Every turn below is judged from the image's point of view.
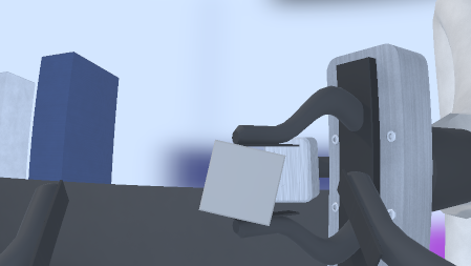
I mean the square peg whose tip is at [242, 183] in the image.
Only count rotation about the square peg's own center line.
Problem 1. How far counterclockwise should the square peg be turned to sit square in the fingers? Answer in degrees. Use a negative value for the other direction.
+13
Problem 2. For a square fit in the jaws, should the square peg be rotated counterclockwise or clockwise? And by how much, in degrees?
counterclockwise, 13°
